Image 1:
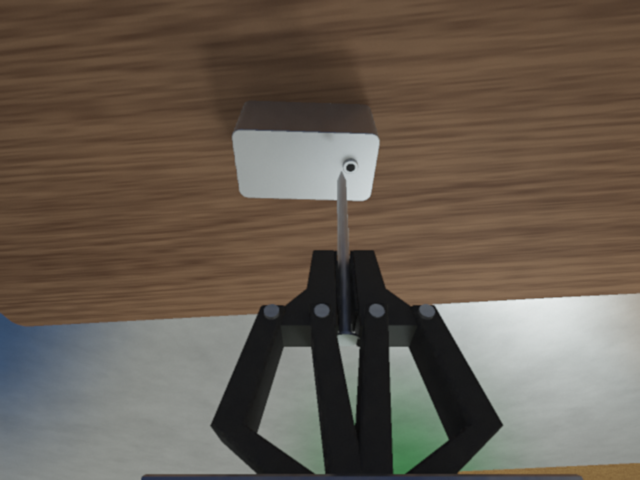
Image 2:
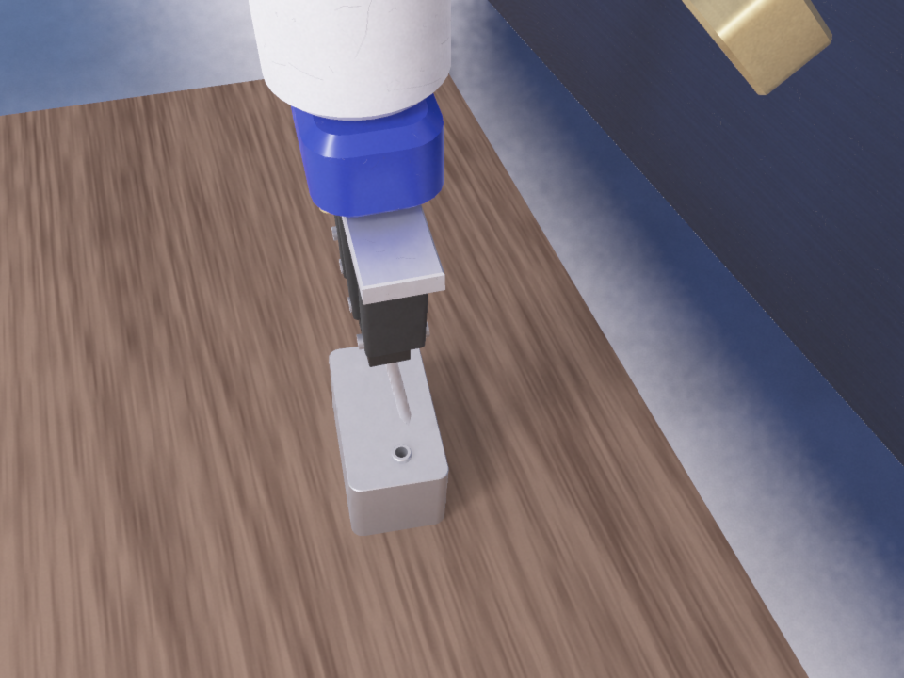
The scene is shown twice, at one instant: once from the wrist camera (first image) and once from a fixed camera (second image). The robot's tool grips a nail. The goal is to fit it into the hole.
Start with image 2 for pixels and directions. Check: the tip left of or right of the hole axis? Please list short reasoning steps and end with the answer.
Tip at (408, 425), hole at (401, 452)
Gap along the axis ≈ 9.4 mm
Pushed straight in, it lands at (407, 439)
Its miss has a component of 6.1 px right
Scale that way ≈ 2.65 px/mm
Offset = 6.1 / 2.65 = 2.3 mm
Final answer: Right
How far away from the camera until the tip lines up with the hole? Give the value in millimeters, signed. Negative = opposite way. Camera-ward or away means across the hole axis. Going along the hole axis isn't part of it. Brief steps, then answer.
Image 2: tip at (408, 425), hole at (401, 452)
Image 1: tip at (341, 171), hole at (350, 167)
Let g be the gap along the axis, d the offset away from image 2's camera, and s the offset to the right in image 2
s ≈ 2.3 mm
In image 2 it looks 10.0 mm out along the axis: 0.55 g + 0.84 d - 0.01 s = 10.0
In image 1 it looks 1.1 mm out along the axis: 0.52 g - 0.35 d - 0.78 s = 1.1
Solving: g = 9.4 mm, d = 5.8 mm
Final answer: -5.8
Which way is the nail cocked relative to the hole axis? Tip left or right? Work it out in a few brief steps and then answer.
Tip at (408, 425)
30 mm back along its center line: (394, 376)
If it were straight, that would be at (409, 375)
The difference has a component of 14.5 px left
At about 2.89 px/mm, that's 14.5 / 2.89 = 5.0 mm
Its tail end leans asin(5.0 / 30) = 10° that way, so its tip points right
Final answer: Right
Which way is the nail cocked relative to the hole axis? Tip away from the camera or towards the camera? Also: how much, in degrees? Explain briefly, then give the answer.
Tip at (408, 425)
30 mm back along its center line: (394, 376)
If it were straight, that would be at (409, 375)
The difference has a component of 0.6 px towards the camera
At about 2.27 px/mm, that's 0.6 / 2.27 = 0.3 mm
Its tail end leans asin(0.3 / 30) = 1° that way, so its tip points away from the camera
Final answer: Away, 1°
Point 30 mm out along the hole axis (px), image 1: (355, 204)
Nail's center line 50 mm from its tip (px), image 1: (343, 261)
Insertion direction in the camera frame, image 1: [0.00, -0.69, 0.72]
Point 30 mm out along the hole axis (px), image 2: (402, 404)
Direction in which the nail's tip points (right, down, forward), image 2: [0.11, 0.64, 0.76]
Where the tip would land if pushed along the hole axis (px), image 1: (340, 161)
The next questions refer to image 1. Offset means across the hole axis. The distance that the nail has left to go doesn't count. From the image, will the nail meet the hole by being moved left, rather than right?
No
